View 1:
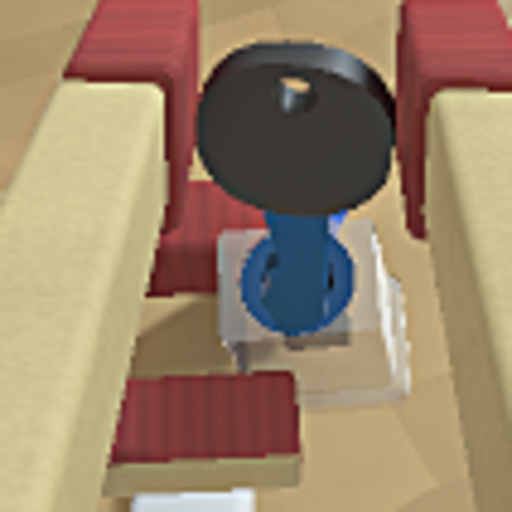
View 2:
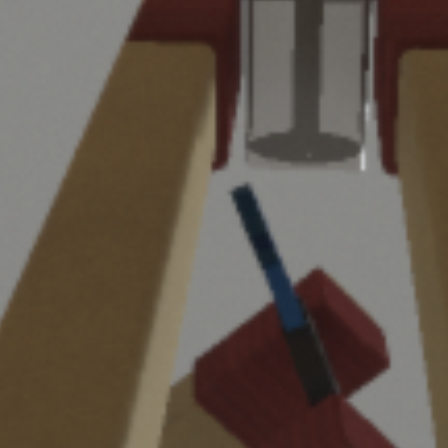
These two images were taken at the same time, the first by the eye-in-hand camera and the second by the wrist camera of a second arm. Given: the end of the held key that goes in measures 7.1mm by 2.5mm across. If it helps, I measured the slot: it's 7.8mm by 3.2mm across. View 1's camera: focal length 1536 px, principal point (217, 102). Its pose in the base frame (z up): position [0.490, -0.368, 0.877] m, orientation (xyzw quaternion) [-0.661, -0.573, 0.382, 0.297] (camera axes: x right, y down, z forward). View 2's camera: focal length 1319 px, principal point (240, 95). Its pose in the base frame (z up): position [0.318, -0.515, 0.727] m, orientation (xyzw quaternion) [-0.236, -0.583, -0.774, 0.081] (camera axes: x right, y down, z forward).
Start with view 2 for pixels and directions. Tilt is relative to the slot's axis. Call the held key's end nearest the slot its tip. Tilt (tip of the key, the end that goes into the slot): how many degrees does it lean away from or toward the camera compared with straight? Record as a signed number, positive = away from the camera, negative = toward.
-10°

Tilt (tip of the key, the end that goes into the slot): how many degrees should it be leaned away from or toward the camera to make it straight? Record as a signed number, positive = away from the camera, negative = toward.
10°

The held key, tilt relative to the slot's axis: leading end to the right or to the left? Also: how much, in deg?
21° left

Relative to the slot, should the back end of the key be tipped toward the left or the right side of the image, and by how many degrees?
Toward the left side, 21 degrees

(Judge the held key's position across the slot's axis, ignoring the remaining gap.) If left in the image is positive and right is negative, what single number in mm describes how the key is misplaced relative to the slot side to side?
+7.5 mm

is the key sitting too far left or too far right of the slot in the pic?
too far left

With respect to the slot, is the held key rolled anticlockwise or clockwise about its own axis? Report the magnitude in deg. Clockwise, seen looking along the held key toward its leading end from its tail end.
9° clockwise
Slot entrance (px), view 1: (297, 279)
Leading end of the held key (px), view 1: (291, 325)
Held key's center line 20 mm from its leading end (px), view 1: (294, 189)
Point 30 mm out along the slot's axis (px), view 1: (253, 160)
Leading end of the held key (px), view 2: (240, 190)
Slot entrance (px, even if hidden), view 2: (305, 146)
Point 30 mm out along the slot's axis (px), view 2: (299, 380)
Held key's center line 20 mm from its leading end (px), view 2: (296, 324)
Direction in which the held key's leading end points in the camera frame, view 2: [-0.34, -0.86, -0.38]
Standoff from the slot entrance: 5.5 mm
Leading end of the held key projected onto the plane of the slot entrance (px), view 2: (241, 145)
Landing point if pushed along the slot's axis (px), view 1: (298, 343)
